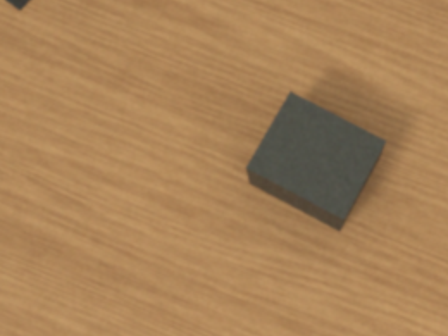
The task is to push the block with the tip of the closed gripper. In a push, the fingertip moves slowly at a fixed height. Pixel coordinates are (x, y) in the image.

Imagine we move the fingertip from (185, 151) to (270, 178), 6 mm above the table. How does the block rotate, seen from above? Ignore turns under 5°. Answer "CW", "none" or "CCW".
CCW
